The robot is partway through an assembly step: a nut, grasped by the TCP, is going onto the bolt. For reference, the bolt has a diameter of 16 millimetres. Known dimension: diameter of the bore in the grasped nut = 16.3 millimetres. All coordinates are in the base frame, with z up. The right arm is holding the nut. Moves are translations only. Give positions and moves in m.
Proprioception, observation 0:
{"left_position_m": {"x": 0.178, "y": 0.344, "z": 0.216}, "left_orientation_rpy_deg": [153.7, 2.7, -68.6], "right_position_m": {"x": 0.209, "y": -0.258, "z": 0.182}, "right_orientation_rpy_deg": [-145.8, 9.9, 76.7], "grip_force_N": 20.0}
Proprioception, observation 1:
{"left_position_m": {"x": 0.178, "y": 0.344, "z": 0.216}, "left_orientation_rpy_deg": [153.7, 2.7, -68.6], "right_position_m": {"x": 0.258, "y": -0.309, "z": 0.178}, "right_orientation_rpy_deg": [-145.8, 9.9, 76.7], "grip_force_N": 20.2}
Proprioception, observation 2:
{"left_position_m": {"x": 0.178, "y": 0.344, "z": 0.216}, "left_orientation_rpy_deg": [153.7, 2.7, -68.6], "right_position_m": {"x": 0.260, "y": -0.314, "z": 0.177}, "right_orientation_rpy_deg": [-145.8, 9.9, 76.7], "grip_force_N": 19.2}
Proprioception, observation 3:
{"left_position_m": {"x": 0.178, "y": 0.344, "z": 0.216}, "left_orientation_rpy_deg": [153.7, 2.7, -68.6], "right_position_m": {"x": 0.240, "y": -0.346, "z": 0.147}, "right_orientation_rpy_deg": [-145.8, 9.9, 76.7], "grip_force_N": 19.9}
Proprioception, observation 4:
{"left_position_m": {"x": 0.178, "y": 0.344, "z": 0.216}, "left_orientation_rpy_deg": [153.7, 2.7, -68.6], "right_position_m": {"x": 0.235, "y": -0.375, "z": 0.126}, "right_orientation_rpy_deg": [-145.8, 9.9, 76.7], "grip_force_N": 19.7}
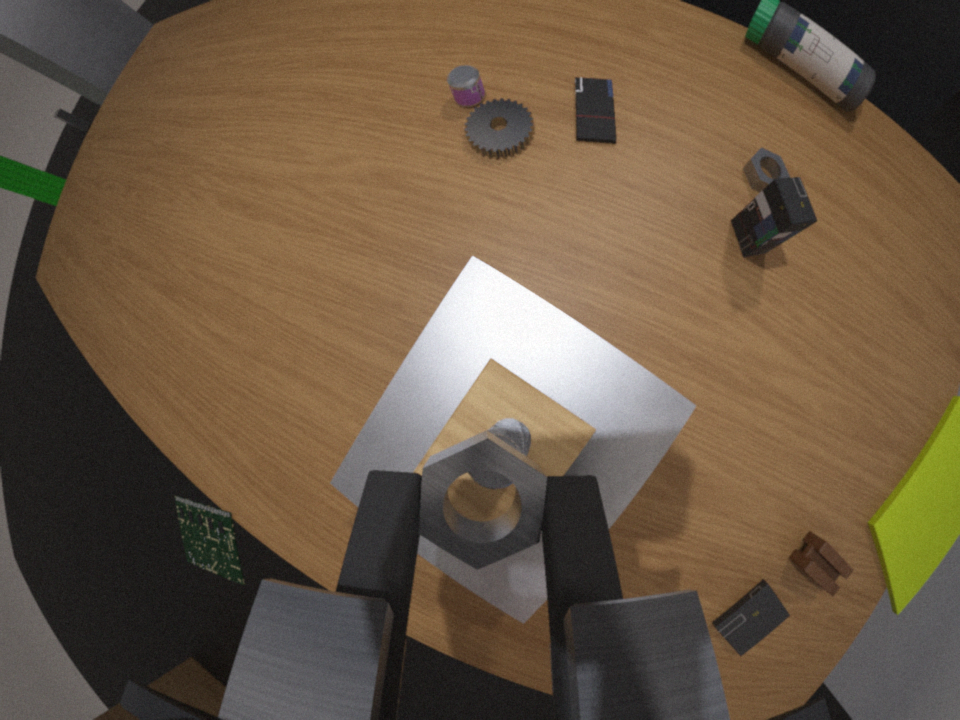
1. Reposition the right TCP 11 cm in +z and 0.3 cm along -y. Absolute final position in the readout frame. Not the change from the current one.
{"x": 0.235, "y": -0.378, "z": 0.236}
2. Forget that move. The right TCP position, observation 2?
{"x": 0.260, "y": -0.314, "z": 0.177}
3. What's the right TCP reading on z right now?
0.126
